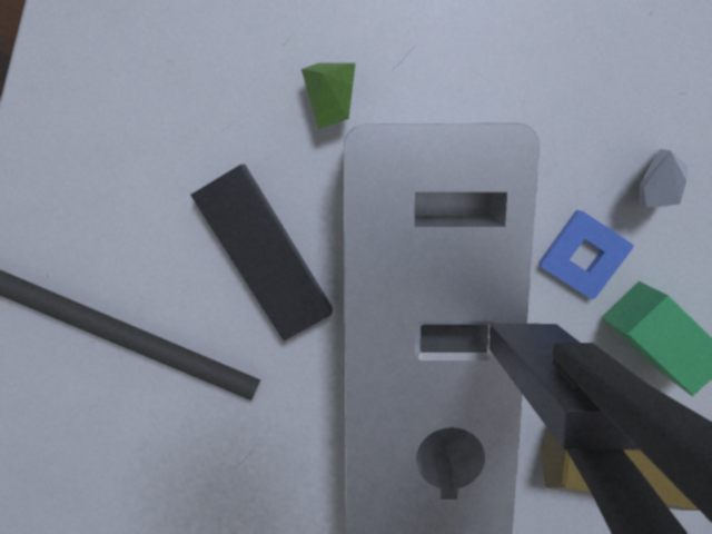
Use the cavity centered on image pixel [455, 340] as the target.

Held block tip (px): (522, 336)
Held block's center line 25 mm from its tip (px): (548, 362)
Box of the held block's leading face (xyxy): [488, 322, 556, 349]
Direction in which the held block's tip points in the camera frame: [0.00, -0.18, 0.98]
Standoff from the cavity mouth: 2.8 mm
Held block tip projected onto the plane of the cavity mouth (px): (520, 333)

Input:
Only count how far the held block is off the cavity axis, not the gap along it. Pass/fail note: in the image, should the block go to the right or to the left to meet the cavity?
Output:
To the left

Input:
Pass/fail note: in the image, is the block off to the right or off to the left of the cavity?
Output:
Off to the right

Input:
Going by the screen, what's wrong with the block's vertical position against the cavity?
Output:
It's high

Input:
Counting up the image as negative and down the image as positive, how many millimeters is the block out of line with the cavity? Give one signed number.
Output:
-2.6 mm

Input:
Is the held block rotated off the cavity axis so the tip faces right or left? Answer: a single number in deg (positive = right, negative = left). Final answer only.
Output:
-0.6

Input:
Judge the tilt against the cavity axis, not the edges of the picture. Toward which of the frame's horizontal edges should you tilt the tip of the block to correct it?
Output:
Toward the top edge

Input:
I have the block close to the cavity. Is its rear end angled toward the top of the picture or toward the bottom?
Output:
Top
